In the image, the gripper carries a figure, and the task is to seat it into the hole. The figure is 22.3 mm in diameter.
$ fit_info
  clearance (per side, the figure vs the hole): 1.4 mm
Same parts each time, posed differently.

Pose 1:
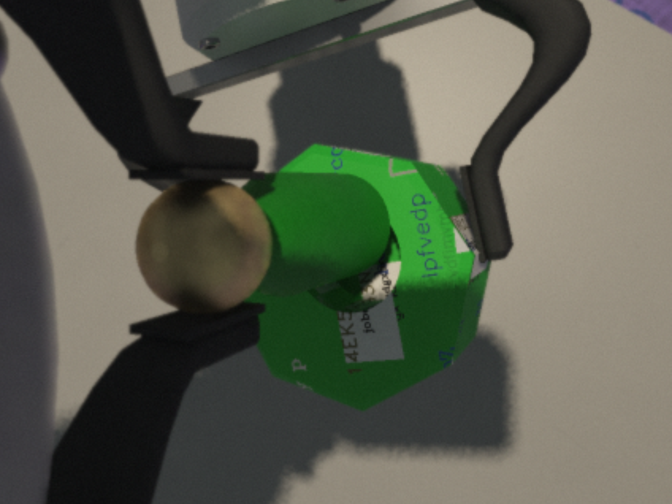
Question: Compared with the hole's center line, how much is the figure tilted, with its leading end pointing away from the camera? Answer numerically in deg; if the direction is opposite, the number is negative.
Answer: -2

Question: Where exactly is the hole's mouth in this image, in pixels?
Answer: (345, 255)

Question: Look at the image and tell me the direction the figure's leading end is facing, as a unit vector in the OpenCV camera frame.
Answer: [0.49, 0.00, 0.87]

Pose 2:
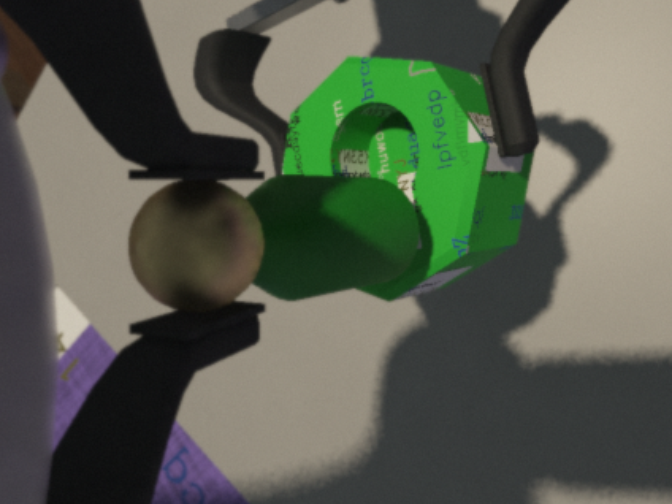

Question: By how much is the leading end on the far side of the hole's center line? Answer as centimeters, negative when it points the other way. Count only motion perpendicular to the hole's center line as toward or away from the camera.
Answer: -0.76

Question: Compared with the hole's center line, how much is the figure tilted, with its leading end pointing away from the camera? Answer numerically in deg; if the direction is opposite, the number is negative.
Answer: 3

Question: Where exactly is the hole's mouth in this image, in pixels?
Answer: (371, 155)

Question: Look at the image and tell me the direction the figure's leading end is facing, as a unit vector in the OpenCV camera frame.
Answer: [0.64, 0.02, 0.77]

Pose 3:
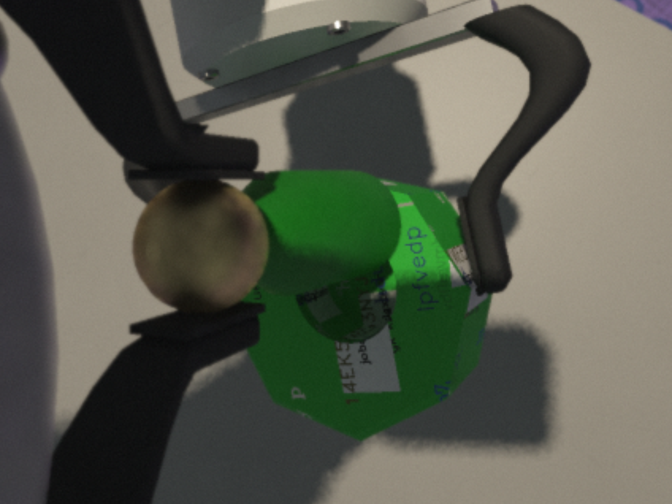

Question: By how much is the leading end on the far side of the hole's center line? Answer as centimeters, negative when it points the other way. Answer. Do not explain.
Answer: -0.69

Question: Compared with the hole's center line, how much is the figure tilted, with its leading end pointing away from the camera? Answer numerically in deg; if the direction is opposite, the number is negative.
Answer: -3

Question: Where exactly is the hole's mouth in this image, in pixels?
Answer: (342, 286)

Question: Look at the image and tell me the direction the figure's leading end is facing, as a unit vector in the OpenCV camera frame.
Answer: [0.55, -0.01, 0.84]
